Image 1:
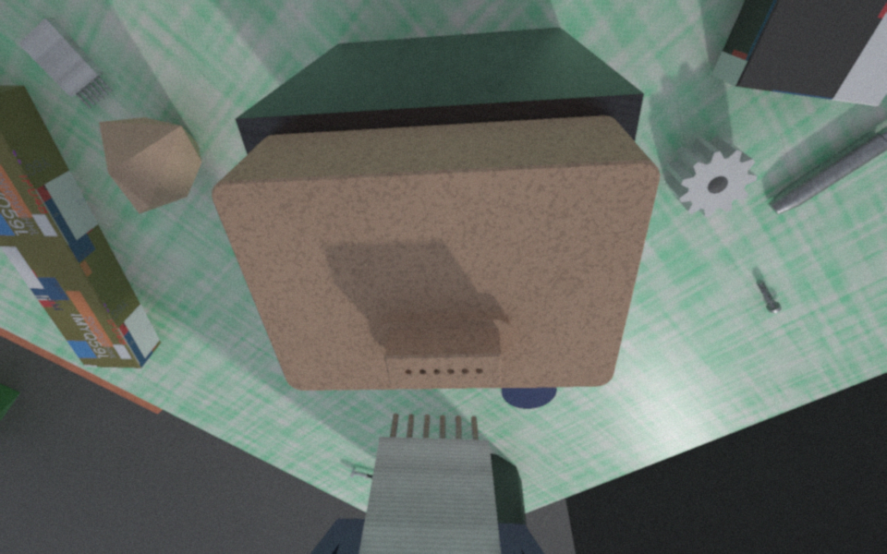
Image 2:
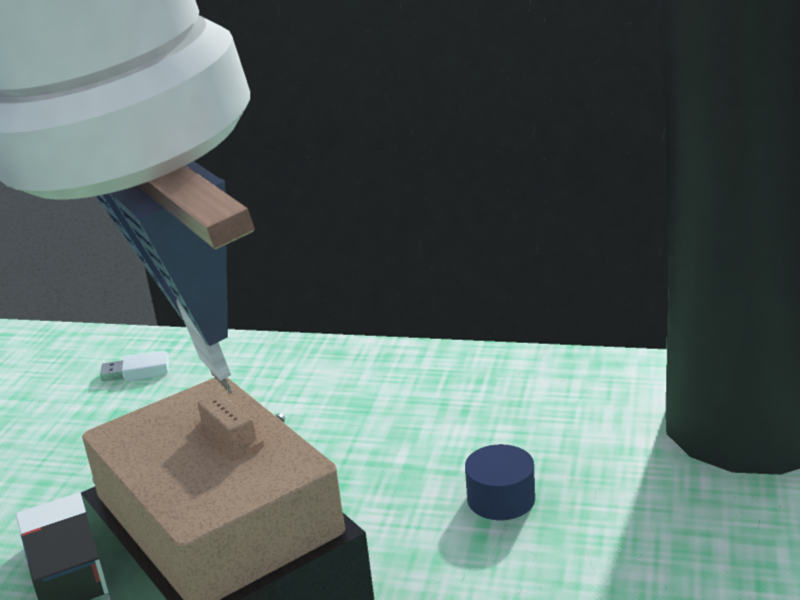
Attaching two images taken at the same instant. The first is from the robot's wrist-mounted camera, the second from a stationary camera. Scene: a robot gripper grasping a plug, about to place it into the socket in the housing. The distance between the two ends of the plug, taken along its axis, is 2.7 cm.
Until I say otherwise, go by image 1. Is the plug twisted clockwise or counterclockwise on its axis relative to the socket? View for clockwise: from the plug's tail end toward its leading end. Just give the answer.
clockwise

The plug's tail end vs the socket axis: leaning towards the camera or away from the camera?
towards

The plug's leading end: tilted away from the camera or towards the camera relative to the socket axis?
away

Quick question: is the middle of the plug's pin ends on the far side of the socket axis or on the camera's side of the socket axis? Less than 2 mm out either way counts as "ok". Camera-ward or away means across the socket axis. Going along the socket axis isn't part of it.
ok

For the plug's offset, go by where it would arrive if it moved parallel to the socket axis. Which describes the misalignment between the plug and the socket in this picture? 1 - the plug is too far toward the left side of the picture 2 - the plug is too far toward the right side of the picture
1
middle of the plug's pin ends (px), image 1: (434, 416)
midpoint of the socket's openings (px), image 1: (443, 371)
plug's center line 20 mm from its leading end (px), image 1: (430, 534)
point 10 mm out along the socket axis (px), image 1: (441, 418)
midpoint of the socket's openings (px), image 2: (224, 410)
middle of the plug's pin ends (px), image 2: (221, 383)
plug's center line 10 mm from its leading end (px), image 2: (210, 355)
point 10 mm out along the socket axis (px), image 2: (218, 381)
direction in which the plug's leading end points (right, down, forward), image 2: [0.23, 0.83, 0.51]
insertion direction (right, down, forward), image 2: [0.08, 0.88, 0.47]
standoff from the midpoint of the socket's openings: 9.4 mm
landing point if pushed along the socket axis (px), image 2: (227, 411)
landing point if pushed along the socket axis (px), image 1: (437, 373)
